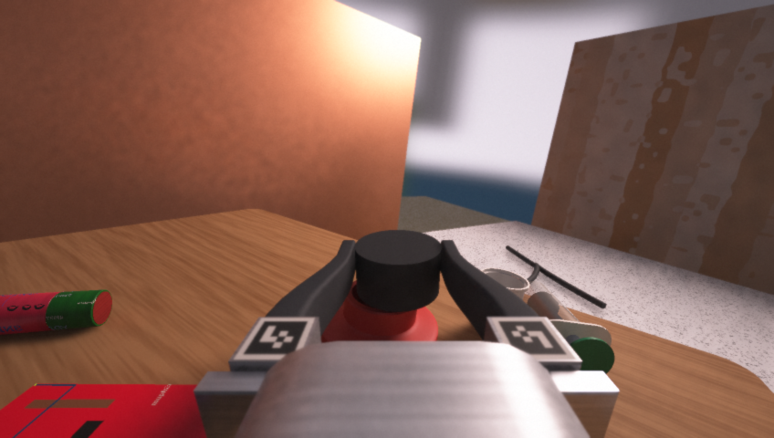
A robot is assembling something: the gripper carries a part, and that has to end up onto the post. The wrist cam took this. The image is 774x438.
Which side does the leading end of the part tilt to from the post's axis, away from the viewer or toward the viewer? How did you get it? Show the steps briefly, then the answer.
If it were straight, the part would be seen about 63° from end-on
It's seen about 58° from end-on
Its rear end leans 63 - 58 = 5° toward the viewer, so its leading end points away from the viewer
Answer: Away
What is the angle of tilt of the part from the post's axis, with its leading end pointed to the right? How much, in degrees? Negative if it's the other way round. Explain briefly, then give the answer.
Leading end at (397, 286)
20 mm back along its center line: (398, 252)
If it were straight, that would be at (402, 251)
The difference has a component of 4.2 px to the left
At about 1.97 px/mm, that's 4.2 / 1.97 = 2.1 mm
Its rear end leans asin(2.1 / 20) = 6° that way, so its leading end points to the right
Answer: +6
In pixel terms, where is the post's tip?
(382, 292)
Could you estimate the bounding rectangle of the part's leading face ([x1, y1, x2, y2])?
[356, 267, 439, 312]
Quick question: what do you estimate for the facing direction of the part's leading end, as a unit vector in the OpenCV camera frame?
[0.00, 0.95, 0.31]
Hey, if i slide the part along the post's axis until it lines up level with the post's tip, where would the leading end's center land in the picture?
(397, 293)
